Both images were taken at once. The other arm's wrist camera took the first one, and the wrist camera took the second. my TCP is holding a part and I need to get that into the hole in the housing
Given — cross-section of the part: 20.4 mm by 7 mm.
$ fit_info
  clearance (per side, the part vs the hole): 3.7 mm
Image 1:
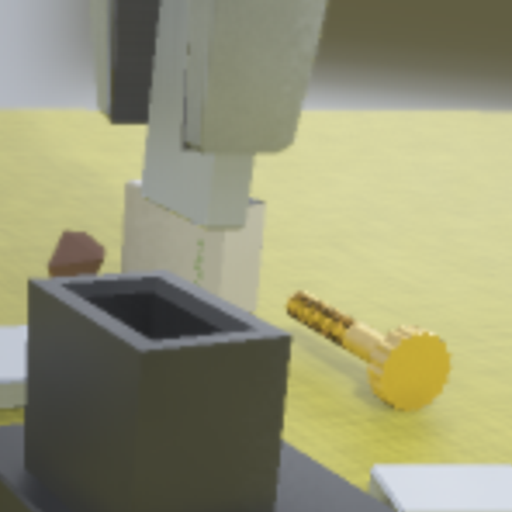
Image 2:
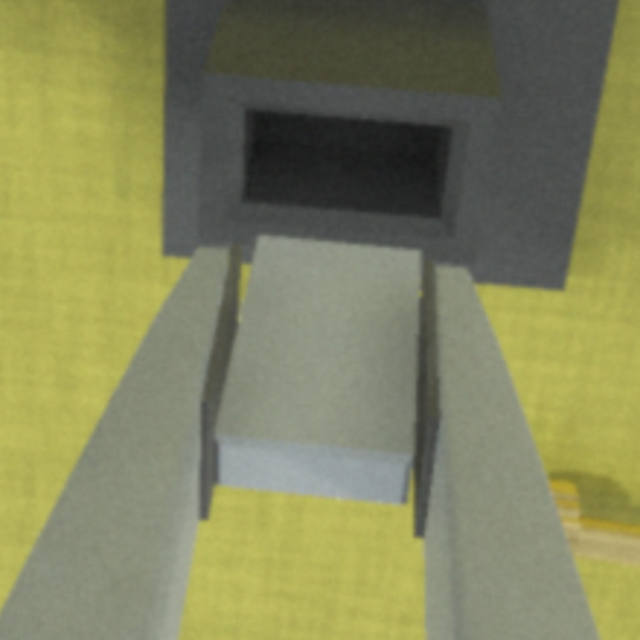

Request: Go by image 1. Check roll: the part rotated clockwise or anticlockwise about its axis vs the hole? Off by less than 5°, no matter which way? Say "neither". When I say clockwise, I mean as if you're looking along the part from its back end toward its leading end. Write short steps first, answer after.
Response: Across its leading end, its midline runs from (175, 214) to (205, 214)
Matched to the hole, that would run from (175, 214) to (206, 214)
So it's rolled about 0°
Final answer: neither

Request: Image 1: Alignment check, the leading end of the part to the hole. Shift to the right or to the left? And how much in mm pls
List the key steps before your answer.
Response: Leading end at (190, 214), hole at (155, 306)
Gap along the axis ≈ 14.2 mm
Pushed straight in, it lands at (184, 303)
Its miss has a component of 29.2 px to the right
Scale that way ≈ 6.38 px/mm
Offset = 29.2 / 6.38 = 4.6 mm
Final answer: Left, 4.6 mm

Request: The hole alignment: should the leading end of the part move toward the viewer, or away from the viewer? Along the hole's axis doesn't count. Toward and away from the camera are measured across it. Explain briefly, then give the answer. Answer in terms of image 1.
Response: Image 1: leading end at (190, 214), hole at (155, 306)
Image 2: leading end at (338, 262), hole at (344, 172)
Let g be the gap along the axis, d the offset away from image 1's camera, and s the offset to the right in image 1
s ≈ 4.6 mm
In image 1 it looks 14.4 mm out along the axis: 0.96 g + 0.27 d = 14.4
In image 2 it looks 0.1 mm across the axis (right is positive): 0.86 d - 0.51 s = 0.1
Solving: g = 14.2 mm, d = 2.8 mm
Final answer: Toward

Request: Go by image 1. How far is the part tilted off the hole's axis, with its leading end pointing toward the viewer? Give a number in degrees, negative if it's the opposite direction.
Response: 0

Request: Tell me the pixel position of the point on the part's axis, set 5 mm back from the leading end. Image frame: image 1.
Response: (194, 182)

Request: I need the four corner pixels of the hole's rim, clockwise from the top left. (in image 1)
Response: (74, 286), (153, 280), (240, 327), (157, 335)

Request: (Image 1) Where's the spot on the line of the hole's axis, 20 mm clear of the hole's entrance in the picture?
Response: (162, 178)

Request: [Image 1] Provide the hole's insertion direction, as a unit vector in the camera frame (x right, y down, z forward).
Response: [-0.09, 0.93, 0.35]

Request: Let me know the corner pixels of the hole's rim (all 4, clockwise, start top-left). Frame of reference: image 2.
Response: (243, 115), (453, 133), (441, 226), (239, 209)

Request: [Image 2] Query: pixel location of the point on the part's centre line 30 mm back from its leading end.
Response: (317, 421)

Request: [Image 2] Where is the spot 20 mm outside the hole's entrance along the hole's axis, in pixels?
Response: (338, 251)

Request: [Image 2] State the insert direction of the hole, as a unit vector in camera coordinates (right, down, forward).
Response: [0.06, -0.47, 0.88]

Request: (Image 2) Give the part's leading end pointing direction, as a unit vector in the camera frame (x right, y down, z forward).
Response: [0.09, -0.50, 0.86]

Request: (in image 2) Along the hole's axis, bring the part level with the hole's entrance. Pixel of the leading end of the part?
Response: (342, 206)
